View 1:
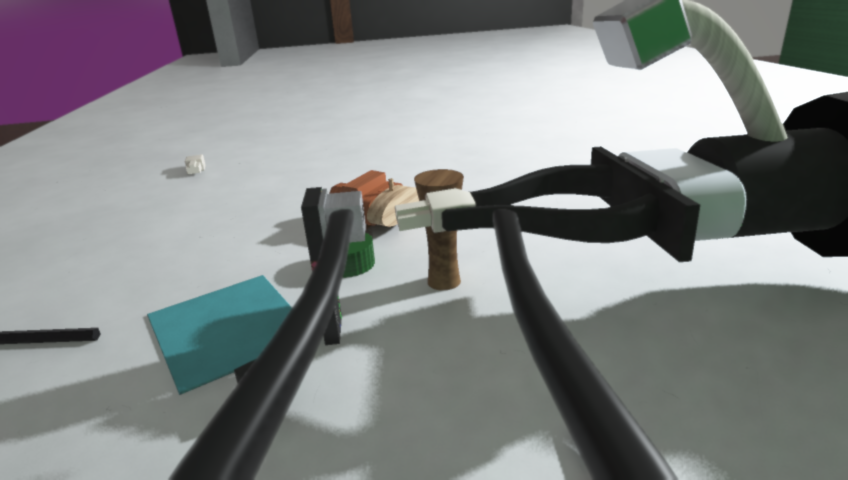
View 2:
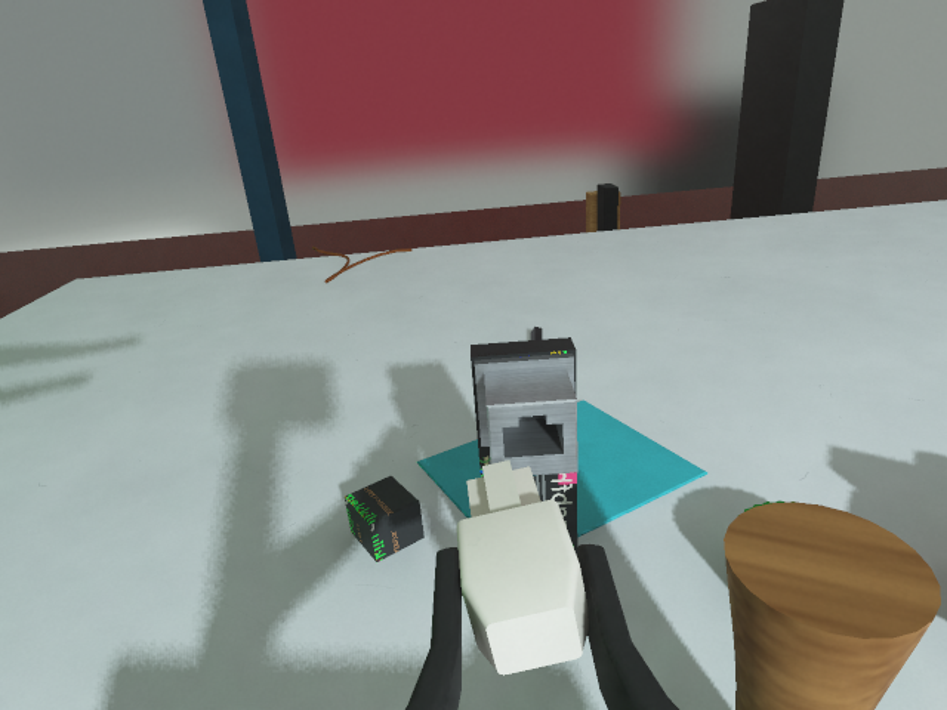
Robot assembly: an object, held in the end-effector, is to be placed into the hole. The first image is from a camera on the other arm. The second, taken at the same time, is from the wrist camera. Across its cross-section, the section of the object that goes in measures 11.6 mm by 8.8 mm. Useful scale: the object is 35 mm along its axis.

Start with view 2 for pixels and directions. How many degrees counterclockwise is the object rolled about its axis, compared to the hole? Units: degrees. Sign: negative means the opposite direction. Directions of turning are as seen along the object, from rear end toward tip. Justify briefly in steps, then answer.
Across its tip, its midline runs from (470, 495) to (532, 480)
Matched to the hole, that would run from (469, 491) to (533, 484)
So it's rolled about 8° counterclockwise
Answer: 8

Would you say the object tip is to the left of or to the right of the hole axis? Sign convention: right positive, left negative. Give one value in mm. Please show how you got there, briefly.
Tip at (501, 488), hole at (533, 440)
Gap along the axis ≈ 15.2 mm
Pushed straight in, it lands at (497, 443)
Its miss has a component of 35.6 px left
Scale that way ≈ 4.9 px/mm
Offset = 35.6 / 4.9 = 7.3 mm
Answer: -7.3

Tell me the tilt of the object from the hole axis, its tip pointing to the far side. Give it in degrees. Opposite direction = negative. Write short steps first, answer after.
If it were straight, the object would be seen about 36° from end-on
It's seen about 34° from end-on
Its rear end leans 36 - 34 = 2° to the near side, so its tip points to the far side
Answer: 2

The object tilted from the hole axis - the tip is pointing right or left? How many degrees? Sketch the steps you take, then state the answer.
Tip at (501, 488)
30 mm back along its center line: (528, 611)
If it were straight, that would be at (513, 621)
The difference has a component of 16.0 px right
At about 7.37 px/mm, that's 16.0 / 7.37 = 2.2 mm
Its rear end leans asin(2.2 / 30) = 4° that way, so its tip points left
Answer: Left, 4°
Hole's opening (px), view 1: (363, 215)
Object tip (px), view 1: (396, 218)
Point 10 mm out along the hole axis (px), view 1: (384, 213)
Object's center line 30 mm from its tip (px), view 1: (461, 207)
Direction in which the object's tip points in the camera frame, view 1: [-0.98, 0.17, -0.09]
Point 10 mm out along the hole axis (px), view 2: (538, 469)
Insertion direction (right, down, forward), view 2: [0.00, -0.40, 0.91]
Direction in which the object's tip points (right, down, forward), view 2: [-0.07, -0.35, 0.93]
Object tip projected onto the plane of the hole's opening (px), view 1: (363, 221)

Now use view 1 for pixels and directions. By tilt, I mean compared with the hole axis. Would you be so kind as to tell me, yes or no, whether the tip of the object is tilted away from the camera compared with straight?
No

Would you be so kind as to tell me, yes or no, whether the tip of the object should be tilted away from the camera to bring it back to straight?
Yes
